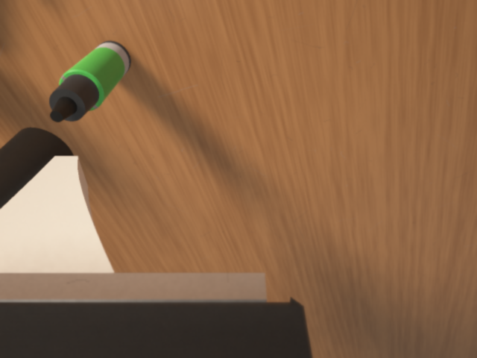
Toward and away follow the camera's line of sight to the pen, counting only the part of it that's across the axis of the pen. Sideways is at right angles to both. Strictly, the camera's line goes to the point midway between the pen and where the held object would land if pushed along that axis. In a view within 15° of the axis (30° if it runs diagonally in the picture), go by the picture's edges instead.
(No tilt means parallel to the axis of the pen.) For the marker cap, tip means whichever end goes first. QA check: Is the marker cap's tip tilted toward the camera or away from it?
The tip is tilted 13° toward the camera.
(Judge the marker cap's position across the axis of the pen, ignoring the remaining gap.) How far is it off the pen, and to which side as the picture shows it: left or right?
4.8 mm to the right
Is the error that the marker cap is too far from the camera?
Yes
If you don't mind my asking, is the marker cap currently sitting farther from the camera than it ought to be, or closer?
farther
